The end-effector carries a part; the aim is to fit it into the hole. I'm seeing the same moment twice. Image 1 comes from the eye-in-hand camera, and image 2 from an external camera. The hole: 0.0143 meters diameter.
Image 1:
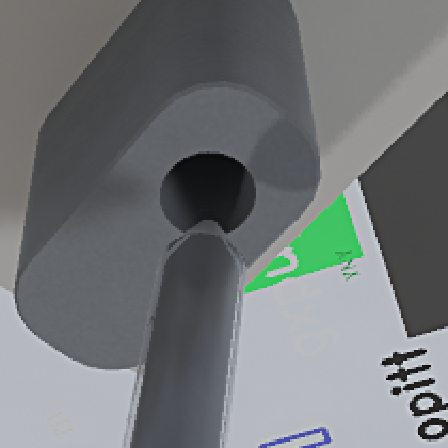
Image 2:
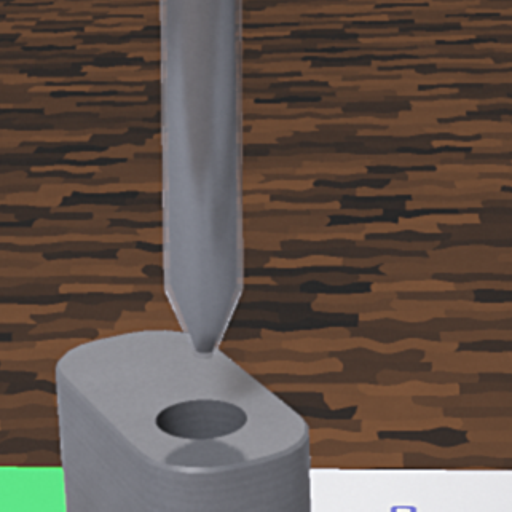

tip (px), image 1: [208, 228]
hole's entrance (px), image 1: [207, 195]
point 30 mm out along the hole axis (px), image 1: [212, 313]
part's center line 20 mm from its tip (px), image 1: [195, 310]
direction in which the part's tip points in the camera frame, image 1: [0.14, -0.69, 0.71]
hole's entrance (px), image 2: [201, 419]
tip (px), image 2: [204, 355]
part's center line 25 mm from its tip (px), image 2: [202, 197]
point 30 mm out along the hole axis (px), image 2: [191, 237]
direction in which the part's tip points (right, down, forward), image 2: [0.02, 0.99, 0.17]
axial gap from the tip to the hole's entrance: 10.7 mm
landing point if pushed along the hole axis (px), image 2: [207, 419]
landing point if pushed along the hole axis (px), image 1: [206, 189]

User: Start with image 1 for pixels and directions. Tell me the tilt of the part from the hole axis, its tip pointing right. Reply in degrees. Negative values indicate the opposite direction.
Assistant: 6

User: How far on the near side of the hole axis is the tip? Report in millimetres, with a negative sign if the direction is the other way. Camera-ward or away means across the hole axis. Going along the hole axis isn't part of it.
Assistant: 1.0

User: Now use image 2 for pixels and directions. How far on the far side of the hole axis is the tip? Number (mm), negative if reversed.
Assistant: -0.3

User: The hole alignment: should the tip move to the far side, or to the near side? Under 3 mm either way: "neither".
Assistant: neither

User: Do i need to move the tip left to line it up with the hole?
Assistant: yes

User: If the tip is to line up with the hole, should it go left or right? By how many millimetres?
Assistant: left, 1.0 mm
